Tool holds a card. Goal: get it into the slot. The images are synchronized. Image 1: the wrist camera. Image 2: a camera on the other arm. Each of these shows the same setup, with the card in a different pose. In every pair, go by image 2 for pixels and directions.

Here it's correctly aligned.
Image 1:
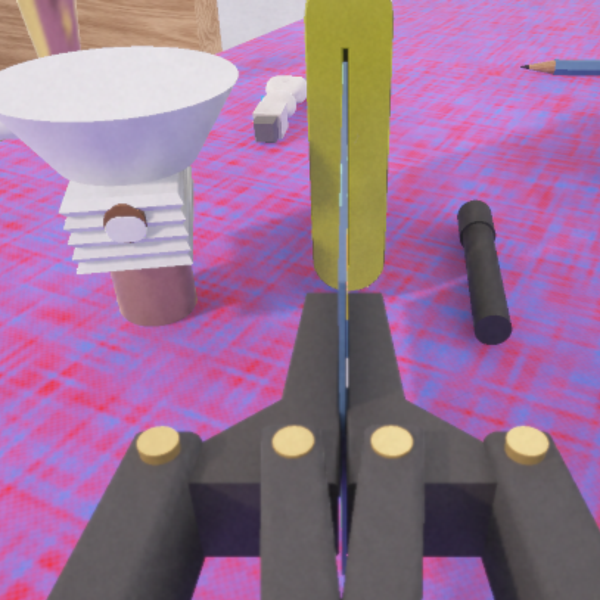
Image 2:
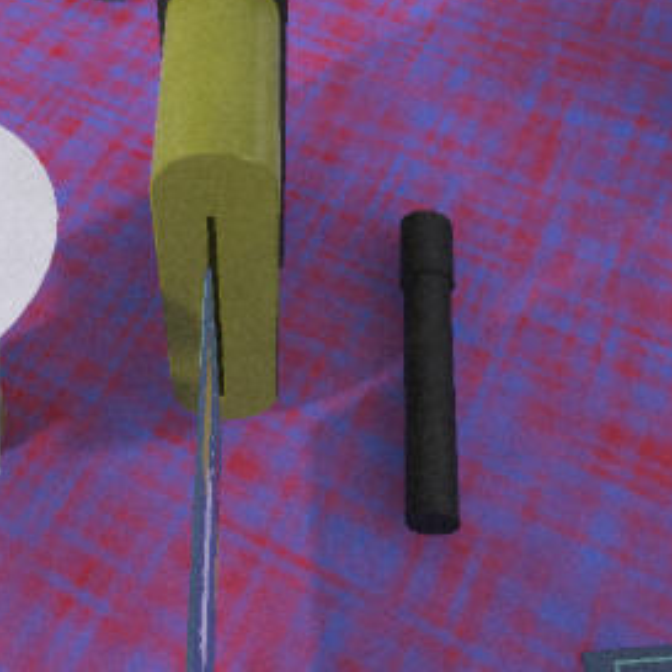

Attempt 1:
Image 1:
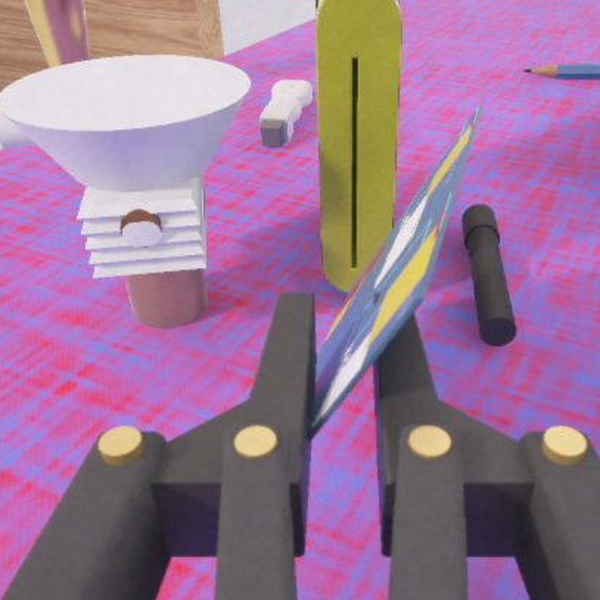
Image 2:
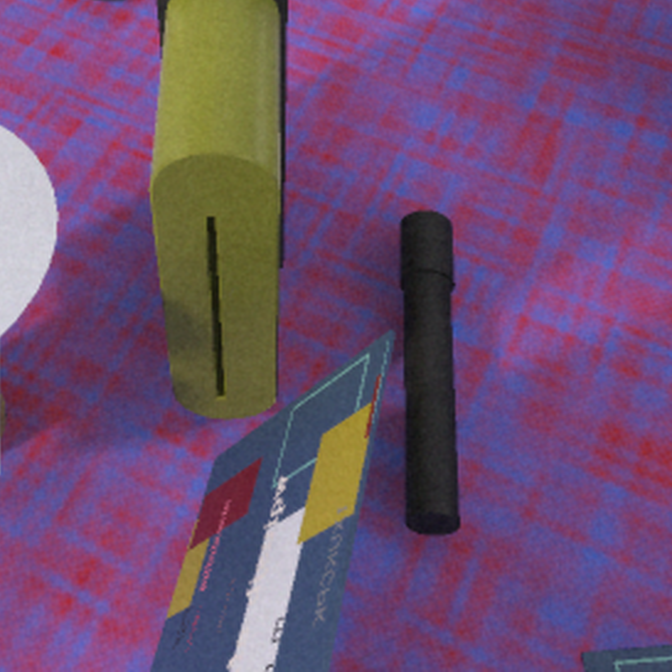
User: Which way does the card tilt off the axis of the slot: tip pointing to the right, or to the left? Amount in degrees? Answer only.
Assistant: right, 14°

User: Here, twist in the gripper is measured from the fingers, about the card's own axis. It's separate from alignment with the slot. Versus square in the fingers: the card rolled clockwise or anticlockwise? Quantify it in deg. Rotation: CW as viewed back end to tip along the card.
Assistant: clockwise, 30°

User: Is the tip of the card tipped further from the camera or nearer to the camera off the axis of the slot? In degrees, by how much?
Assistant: further, 4°

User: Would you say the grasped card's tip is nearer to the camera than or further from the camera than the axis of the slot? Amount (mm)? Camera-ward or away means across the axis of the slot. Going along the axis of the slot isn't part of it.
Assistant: further, 1.3 mm
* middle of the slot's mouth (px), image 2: [216, 317]

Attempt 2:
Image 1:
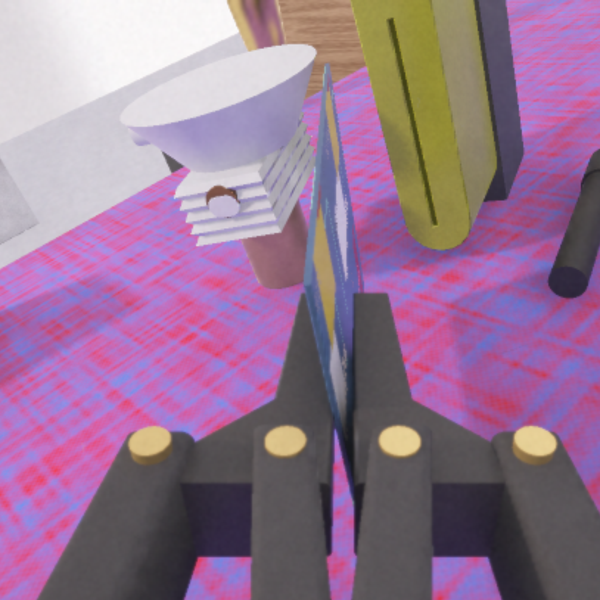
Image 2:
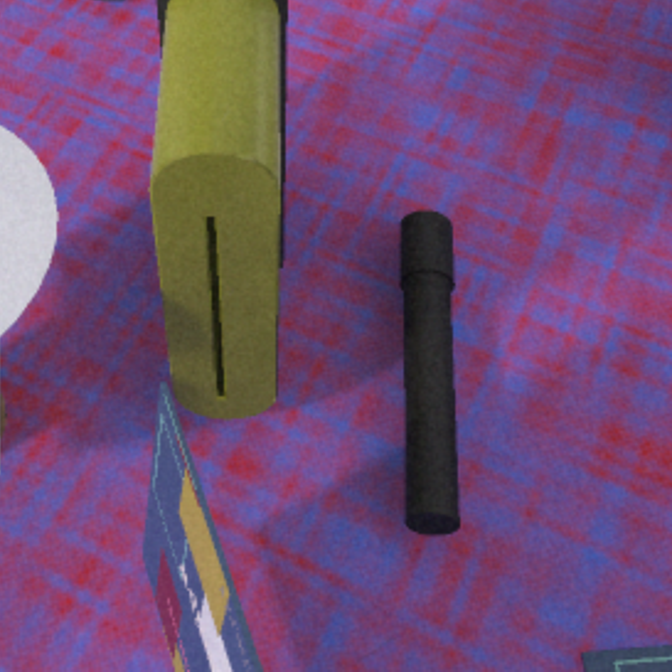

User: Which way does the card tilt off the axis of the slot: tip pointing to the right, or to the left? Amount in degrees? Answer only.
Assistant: left, 21°

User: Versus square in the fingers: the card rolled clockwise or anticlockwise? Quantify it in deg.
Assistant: anticlockwise, 8°

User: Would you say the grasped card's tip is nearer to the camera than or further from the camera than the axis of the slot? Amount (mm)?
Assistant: 0.0 mm
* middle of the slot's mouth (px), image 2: [216, 317]
